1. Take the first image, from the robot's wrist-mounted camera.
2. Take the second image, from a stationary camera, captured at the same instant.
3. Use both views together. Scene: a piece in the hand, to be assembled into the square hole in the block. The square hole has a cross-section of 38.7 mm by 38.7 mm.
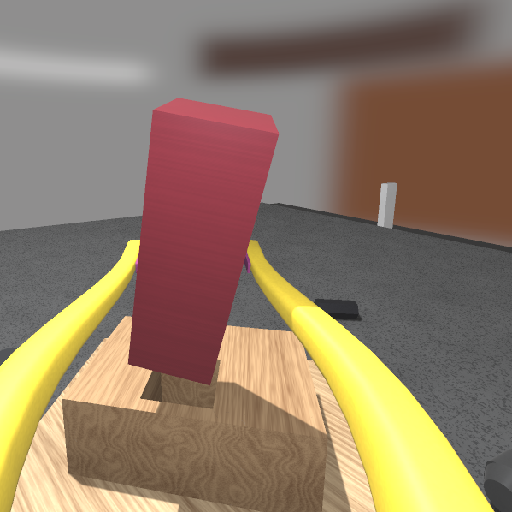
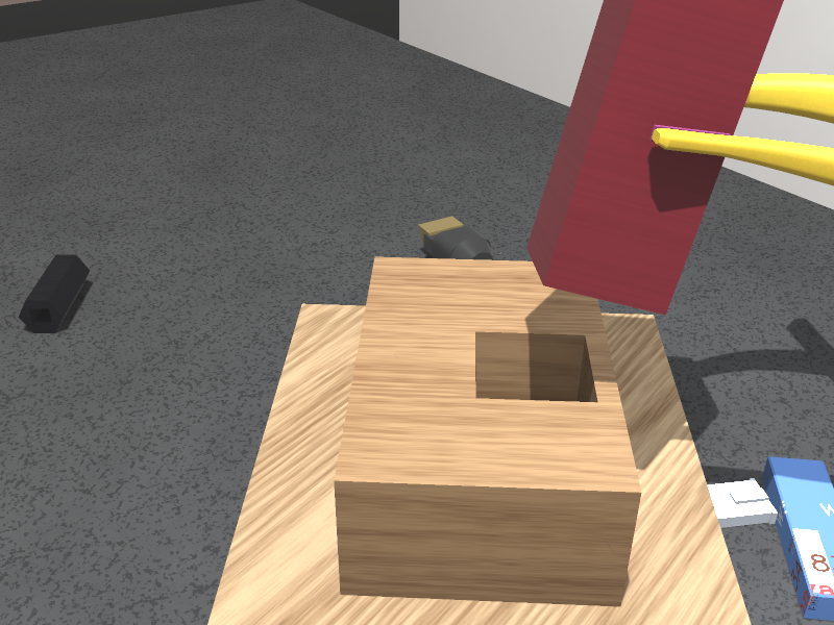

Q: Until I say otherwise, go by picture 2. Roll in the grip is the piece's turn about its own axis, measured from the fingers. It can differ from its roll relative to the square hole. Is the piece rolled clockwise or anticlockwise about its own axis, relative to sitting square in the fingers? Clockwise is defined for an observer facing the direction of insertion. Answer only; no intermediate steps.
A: Clockwise
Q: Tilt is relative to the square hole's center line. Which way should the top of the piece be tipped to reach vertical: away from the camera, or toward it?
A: toward
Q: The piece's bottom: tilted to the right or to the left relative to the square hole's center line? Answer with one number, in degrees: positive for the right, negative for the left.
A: -12
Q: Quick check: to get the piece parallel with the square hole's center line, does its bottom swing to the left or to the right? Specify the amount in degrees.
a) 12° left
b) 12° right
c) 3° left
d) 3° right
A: b
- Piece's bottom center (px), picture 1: (177, 341)
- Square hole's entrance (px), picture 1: (183, 377)
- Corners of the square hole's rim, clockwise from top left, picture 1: (160, 353), (220, 360), (212, 409), (139, 398)
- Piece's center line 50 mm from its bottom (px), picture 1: (192, 260)
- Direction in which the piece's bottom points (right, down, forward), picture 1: [-0.15, 0.89, 0.43]
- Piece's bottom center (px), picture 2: (592, 279)
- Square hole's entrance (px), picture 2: (533, 365)
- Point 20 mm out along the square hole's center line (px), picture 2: (537, 314)
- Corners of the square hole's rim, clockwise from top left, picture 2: (475, 331), (585, 335), (598, 402), (475, 398)
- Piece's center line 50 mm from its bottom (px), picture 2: (644, 125)
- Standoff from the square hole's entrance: 33.3 mm
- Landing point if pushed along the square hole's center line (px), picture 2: (581, 365)
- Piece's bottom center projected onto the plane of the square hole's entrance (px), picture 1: (178, 399)
